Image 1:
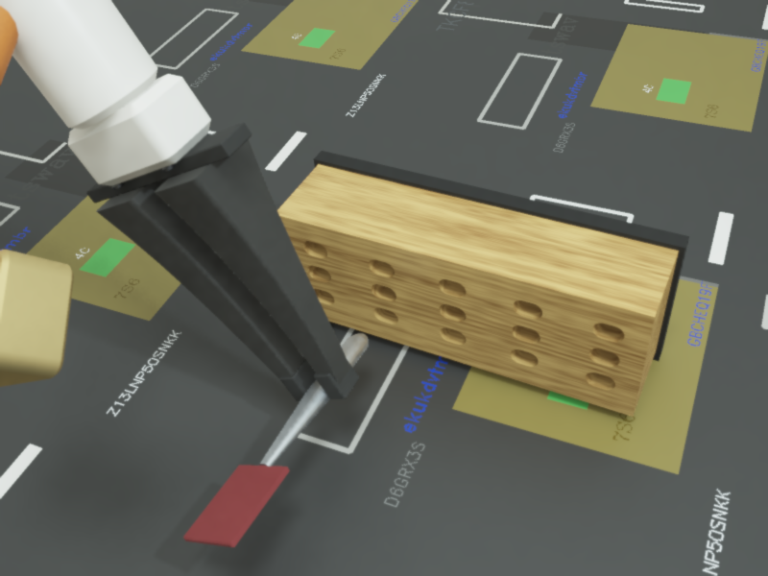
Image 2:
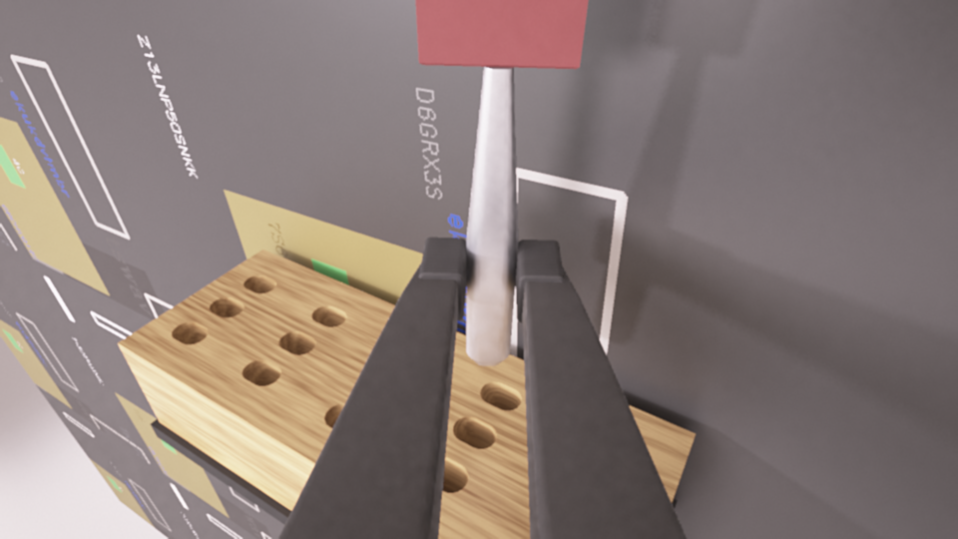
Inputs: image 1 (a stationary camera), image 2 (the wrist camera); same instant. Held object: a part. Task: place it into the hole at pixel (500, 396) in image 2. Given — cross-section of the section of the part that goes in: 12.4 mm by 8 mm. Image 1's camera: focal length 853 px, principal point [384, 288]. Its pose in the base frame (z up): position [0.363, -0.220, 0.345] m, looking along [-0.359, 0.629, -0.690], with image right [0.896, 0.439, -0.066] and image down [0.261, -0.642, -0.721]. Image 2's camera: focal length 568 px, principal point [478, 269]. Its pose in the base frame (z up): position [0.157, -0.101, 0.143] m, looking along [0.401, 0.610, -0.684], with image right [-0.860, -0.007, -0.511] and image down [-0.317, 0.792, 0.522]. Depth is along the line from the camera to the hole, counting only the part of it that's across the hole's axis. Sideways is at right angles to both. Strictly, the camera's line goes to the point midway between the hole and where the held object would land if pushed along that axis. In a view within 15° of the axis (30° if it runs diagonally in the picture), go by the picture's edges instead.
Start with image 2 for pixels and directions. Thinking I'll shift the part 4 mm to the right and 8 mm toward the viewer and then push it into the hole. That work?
No. That move goes the wrong way. Tilt the part's tail end 2.6° away from the viewer, pivoting on its leading end. Turn it 28.8° clockwise, as seen from its tail end. Move the part 4 mm to the right and 8 mm away from the viewer. Then guide it straight in.
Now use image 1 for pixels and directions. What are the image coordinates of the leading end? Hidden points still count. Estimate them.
[361, 337]
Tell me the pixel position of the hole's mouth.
[385, 315]
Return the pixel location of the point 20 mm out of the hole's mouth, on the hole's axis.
[368, 342]
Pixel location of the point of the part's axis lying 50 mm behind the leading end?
[307, 409]
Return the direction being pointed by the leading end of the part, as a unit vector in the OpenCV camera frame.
[0.47, -0.61, 0.64]
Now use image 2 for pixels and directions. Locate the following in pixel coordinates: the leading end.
[488, 359]
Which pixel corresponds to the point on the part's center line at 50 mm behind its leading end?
[493, 214]
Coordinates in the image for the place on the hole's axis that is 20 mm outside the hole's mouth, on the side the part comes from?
[502, 352]
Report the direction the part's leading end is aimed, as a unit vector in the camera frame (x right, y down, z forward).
[-0.01, 0.76, 0.65]
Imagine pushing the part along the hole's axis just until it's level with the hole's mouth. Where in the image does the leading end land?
[486, 415]
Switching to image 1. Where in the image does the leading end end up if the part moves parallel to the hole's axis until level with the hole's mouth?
[384, 303]
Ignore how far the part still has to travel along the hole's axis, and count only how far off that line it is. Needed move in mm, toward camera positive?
-8 mm
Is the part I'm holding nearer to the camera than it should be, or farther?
It's nearer than it should be.
